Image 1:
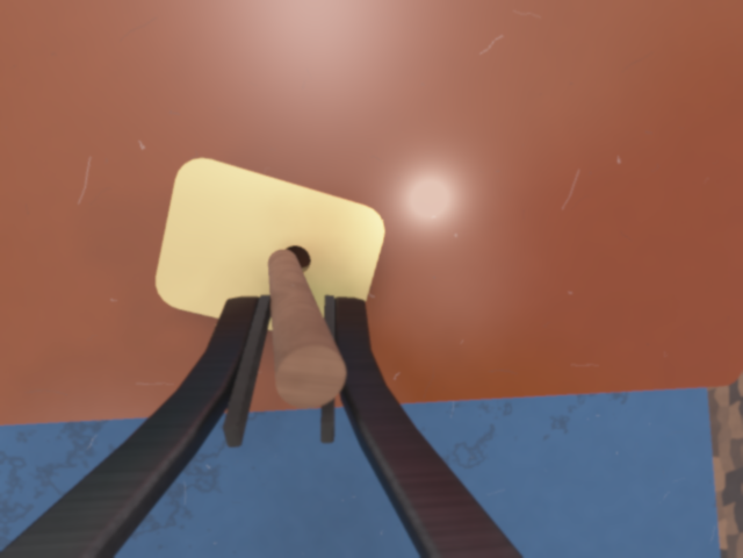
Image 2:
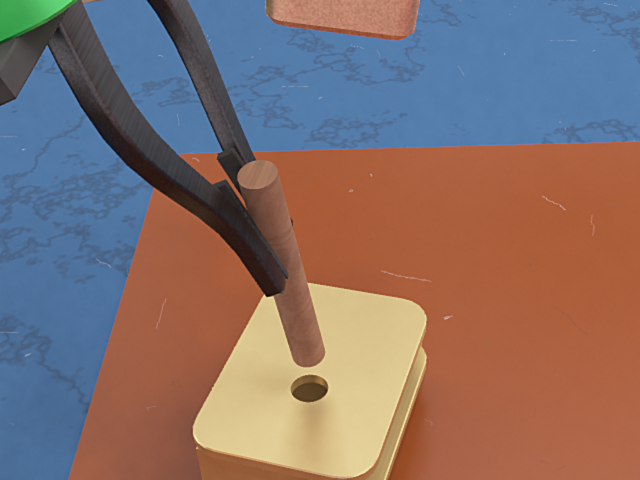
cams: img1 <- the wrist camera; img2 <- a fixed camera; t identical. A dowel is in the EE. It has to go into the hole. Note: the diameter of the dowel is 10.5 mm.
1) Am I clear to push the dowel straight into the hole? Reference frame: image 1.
No. Swing the dowel's tail end 10° left and 5° up in the image, pivoting on its tip. Shift the dowel 3 mm right. Then push it straight in.
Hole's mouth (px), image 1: (295, 260)
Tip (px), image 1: (282, 263)
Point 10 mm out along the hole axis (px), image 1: (292, 263)
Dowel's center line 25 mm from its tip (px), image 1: (287, 282)
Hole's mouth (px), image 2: (309, 388)
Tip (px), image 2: (308, 353)
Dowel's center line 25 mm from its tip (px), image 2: (294, 304)
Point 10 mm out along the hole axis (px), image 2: (307, 365)
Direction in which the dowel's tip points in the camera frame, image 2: [0.16, 0.66, 0.74]
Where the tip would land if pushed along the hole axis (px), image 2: (311, 380)
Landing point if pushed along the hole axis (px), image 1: (286, 259)

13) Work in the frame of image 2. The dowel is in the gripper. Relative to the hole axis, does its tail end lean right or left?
Left

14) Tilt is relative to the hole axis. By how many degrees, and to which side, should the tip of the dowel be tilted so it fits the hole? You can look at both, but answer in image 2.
6° to the left

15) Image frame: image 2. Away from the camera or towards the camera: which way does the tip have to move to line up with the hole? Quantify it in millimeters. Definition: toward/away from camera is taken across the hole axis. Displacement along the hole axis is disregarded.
3 mm towards

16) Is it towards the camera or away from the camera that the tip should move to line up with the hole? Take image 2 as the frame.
Towards
